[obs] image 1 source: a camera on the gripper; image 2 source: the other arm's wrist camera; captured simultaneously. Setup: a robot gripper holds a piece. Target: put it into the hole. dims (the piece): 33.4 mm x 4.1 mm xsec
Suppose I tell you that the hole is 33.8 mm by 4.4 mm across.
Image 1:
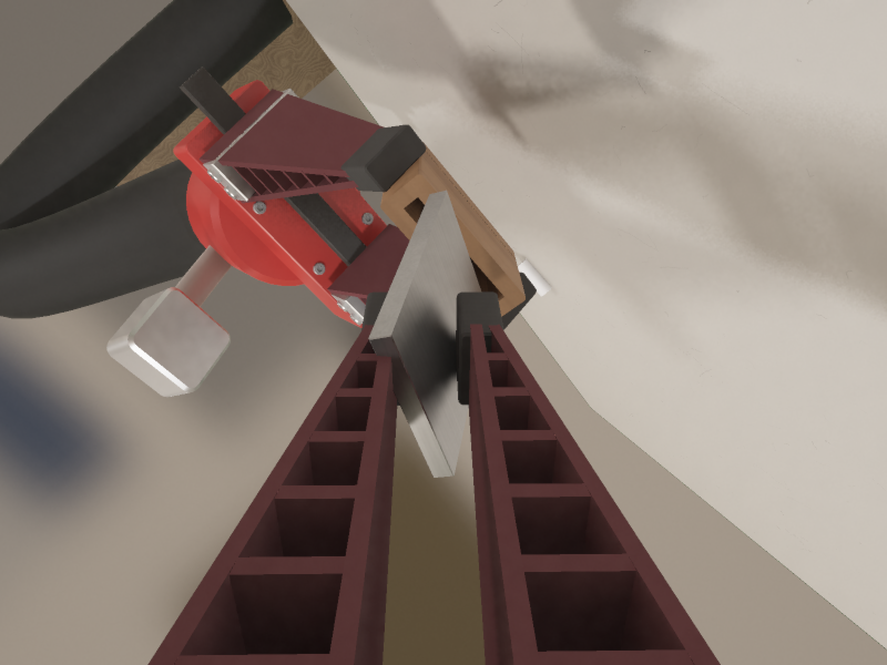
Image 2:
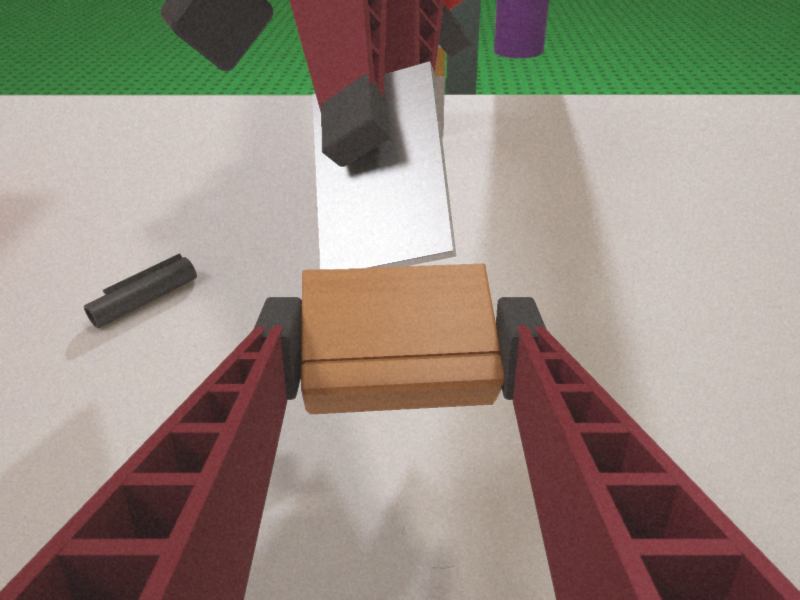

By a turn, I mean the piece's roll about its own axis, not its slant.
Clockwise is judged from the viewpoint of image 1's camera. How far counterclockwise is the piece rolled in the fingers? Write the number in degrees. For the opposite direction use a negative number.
19

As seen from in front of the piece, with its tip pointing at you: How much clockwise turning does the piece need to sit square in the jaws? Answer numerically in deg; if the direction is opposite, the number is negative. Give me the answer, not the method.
-19

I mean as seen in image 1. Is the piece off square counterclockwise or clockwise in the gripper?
Counterclockwise
